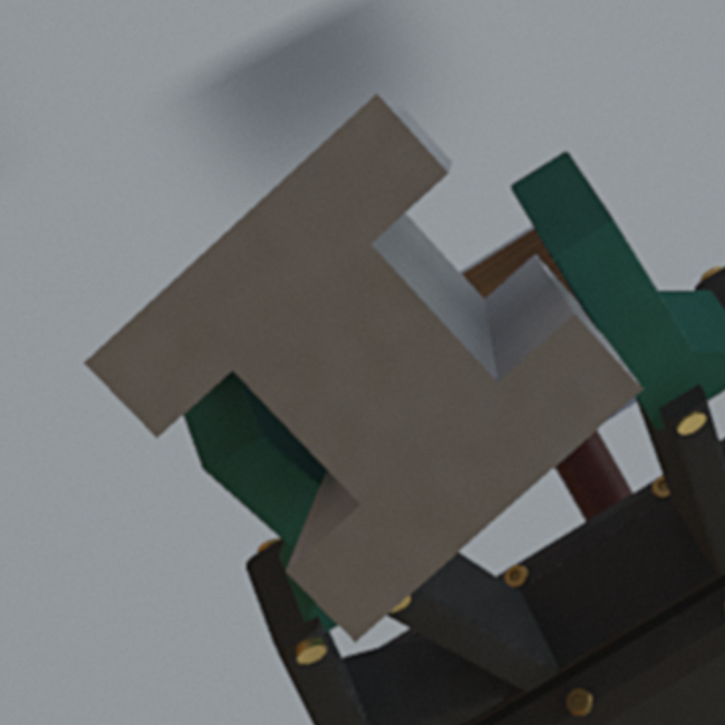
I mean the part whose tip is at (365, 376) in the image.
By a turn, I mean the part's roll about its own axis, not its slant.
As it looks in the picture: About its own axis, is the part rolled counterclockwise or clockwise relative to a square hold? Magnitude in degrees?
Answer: 10° counterclockwise

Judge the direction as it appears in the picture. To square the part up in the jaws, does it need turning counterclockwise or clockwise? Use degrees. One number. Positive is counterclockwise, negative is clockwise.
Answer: -10

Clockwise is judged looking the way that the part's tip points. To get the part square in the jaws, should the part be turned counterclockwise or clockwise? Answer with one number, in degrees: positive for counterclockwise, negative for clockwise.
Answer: +10
